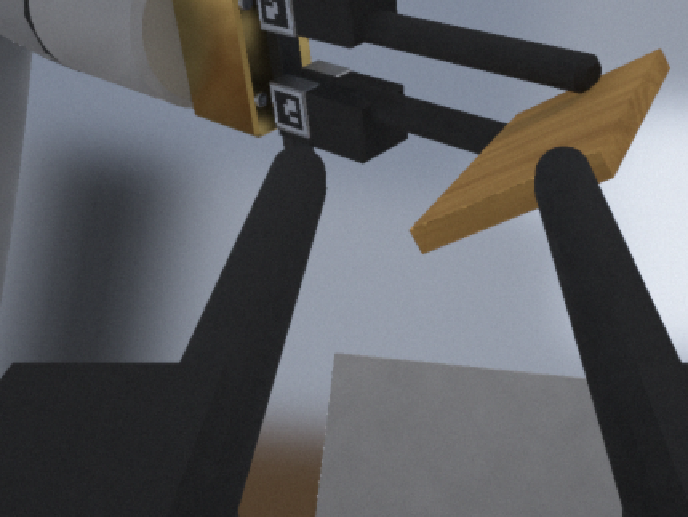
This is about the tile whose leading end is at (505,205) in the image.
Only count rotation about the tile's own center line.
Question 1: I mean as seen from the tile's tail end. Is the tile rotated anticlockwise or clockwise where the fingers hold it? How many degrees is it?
29.0 deg clockwise

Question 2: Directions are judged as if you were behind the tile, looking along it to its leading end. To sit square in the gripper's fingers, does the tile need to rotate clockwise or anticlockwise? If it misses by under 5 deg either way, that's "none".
anticlockwise

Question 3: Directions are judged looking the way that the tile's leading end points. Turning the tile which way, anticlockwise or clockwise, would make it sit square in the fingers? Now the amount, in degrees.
29.0 deg anticlockwise

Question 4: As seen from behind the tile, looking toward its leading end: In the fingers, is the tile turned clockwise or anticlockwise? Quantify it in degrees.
29.0 deg clockwise
